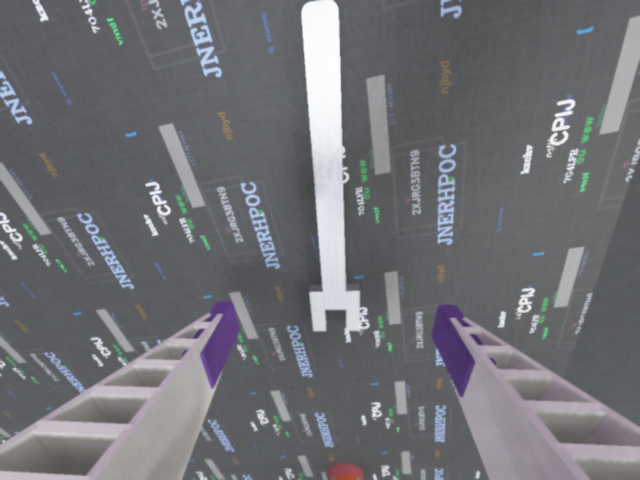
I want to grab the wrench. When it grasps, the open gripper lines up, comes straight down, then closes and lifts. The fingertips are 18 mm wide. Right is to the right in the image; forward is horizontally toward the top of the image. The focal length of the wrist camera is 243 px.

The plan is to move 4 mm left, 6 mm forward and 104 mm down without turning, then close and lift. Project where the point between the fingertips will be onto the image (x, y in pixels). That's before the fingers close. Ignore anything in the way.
[329, 228]

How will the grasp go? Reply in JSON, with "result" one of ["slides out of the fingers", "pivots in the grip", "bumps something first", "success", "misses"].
{"result": "misses"}

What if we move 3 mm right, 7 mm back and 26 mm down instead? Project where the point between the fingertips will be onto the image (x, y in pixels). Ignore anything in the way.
[338, 298]

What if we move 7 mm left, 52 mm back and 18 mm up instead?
[317, 418]

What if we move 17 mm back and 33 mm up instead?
[332, 409]

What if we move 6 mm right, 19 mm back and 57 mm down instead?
[340, 283]
